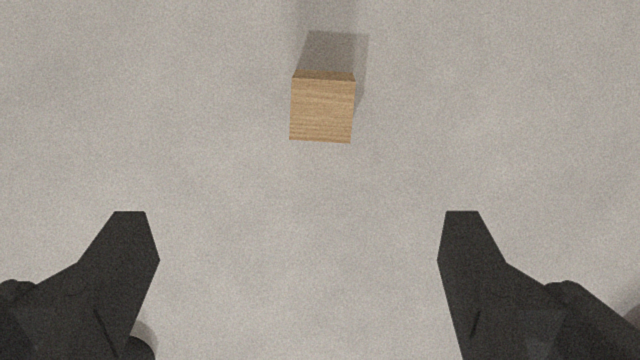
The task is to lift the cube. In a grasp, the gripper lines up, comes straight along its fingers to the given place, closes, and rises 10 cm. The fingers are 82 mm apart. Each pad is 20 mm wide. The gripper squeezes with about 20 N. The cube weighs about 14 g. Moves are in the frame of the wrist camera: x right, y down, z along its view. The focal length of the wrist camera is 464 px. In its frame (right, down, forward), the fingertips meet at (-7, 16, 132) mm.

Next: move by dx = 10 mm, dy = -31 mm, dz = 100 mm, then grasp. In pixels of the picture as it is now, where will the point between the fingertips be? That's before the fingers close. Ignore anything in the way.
(325, 151)

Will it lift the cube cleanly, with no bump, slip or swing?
No

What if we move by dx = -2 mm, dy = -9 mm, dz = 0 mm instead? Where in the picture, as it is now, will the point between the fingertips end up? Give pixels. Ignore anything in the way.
(289, 206)

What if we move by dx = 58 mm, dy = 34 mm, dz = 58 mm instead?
(443, 301)

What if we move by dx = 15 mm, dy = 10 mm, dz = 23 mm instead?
(345, 258)

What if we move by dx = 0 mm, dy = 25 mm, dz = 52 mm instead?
(302, 284)

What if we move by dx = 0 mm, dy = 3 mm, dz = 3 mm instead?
(296, 244)

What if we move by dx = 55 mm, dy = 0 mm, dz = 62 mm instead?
(434, 219)

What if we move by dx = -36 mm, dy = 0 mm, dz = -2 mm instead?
(168, 238)

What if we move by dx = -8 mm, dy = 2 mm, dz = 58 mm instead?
(283, 224)
